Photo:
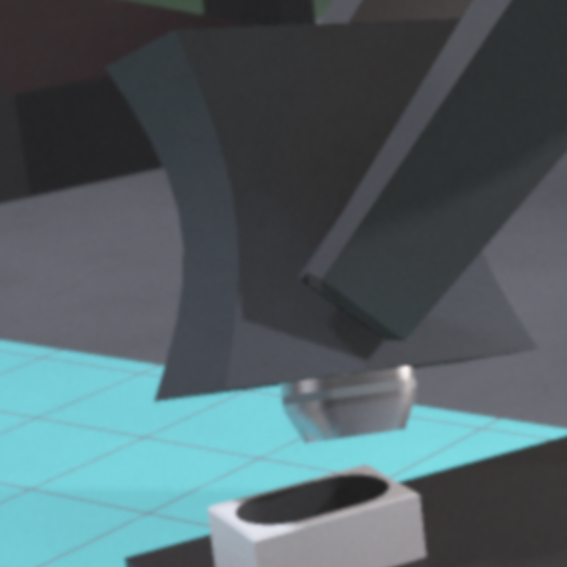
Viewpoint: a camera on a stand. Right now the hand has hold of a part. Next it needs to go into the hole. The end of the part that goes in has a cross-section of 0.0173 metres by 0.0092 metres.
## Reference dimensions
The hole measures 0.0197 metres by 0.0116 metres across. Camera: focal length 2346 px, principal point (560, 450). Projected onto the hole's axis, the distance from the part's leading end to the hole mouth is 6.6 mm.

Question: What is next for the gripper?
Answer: Swing the part's back end 19° toward the viewer, pivoting on its tip. Turn it 2° clockwise, as seen from its back end. Move the part 0.6 cm to the left and 0.3 cm toward the viewer. Then slide it straight in.
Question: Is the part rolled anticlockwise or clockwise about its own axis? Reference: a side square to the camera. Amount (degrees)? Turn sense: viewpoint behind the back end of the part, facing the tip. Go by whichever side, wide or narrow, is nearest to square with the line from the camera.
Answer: Anticlockwise, 26°
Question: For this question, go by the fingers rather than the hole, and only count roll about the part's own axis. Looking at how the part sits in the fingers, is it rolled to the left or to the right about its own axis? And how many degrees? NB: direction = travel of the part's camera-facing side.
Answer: Right, 3°
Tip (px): (355, 436)
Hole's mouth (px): (312, 499)
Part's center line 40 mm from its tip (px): (309, 112)
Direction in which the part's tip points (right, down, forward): [0.14, 0.99, 0.03]
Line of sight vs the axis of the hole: 69°
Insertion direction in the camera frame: [0.08, 0.94, 0.34]
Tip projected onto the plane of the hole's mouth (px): (361, 486)
